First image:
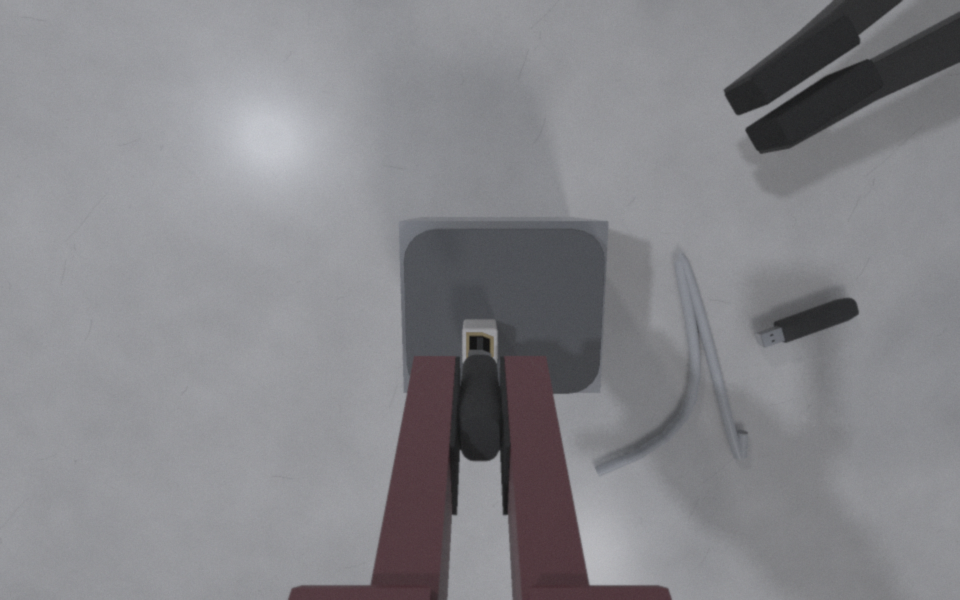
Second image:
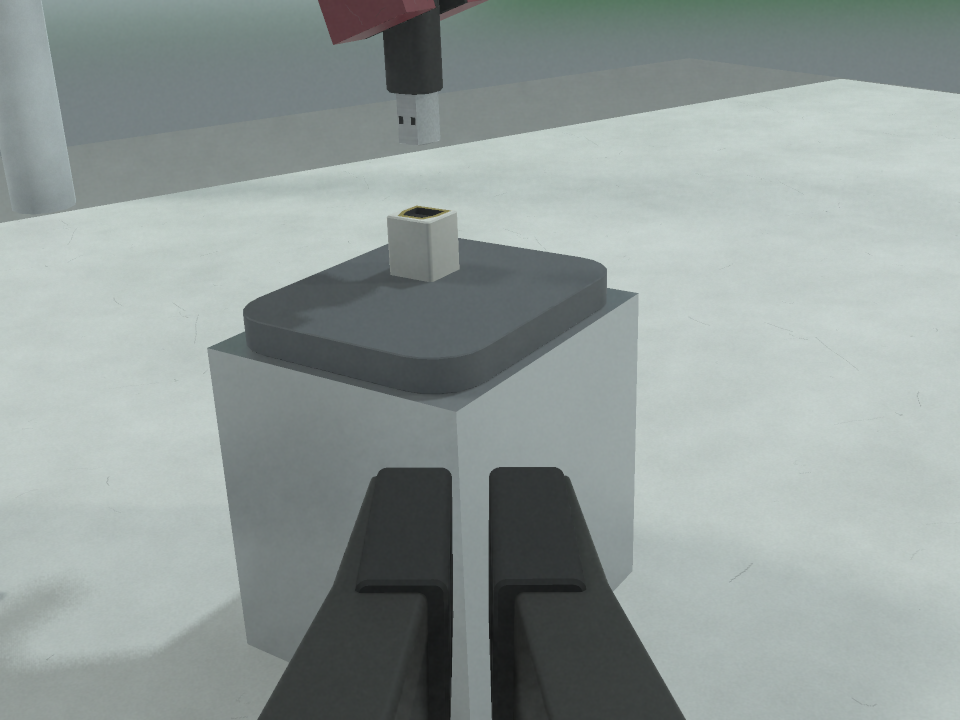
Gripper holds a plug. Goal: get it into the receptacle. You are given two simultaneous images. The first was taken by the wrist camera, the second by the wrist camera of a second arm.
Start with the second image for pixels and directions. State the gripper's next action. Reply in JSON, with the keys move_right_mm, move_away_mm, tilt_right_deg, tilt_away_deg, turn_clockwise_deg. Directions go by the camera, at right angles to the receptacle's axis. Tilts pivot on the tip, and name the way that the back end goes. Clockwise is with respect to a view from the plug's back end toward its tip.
{"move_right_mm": 0.0, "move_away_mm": 0.0, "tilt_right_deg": 0, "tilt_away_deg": 0, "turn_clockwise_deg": 0}
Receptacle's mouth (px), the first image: (479, 346)
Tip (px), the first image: (479, 361)
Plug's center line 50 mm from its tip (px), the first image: (480, 431)
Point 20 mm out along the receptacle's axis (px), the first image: (479, 364)
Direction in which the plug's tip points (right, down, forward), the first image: [0.00, -0.19, 0.98]
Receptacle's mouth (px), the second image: (421, 212)
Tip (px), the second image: (417, 142)
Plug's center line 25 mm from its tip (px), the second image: (411, 33)
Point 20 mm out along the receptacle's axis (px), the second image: (417, 130)
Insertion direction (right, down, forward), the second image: [0.03, 0.92, 0.38]
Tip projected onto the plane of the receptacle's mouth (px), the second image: (421, 212)
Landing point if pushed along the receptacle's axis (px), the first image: (479, 346)
